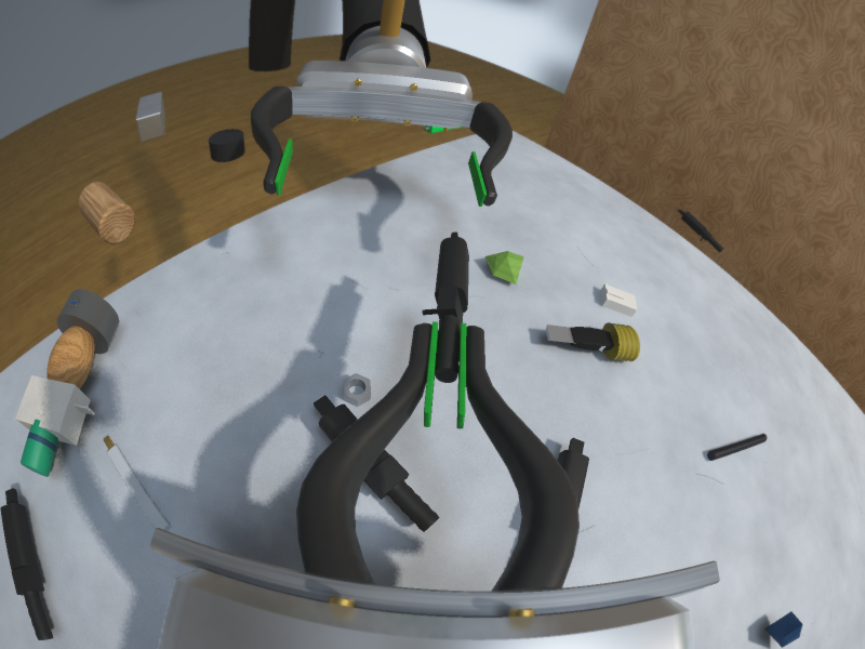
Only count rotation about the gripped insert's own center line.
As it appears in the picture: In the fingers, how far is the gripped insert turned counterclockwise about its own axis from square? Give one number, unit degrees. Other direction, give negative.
12
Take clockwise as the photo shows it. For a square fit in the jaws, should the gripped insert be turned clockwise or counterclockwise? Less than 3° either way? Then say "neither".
clockwise
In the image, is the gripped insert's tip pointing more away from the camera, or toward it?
away
